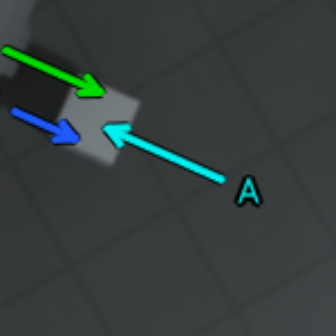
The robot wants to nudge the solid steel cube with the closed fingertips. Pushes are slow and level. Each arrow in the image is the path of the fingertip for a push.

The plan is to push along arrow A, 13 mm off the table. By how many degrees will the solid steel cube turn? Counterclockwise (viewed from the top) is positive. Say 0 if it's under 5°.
0
